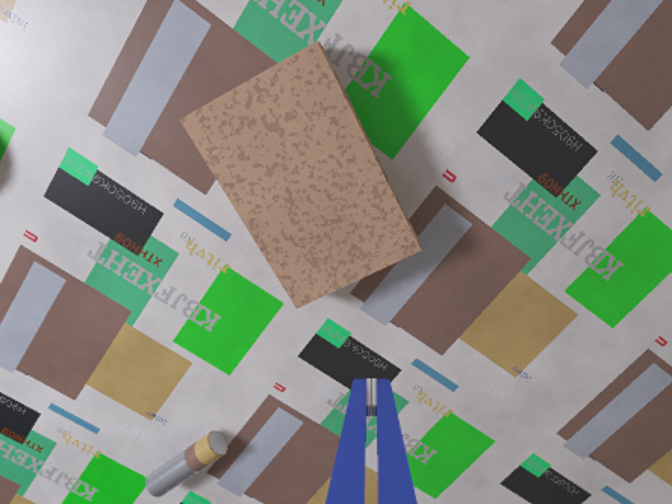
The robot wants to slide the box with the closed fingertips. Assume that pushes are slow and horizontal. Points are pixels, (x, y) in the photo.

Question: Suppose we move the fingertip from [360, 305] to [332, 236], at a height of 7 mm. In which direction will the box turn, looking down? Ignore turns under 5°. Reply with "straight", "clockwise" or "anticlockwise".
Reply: straight
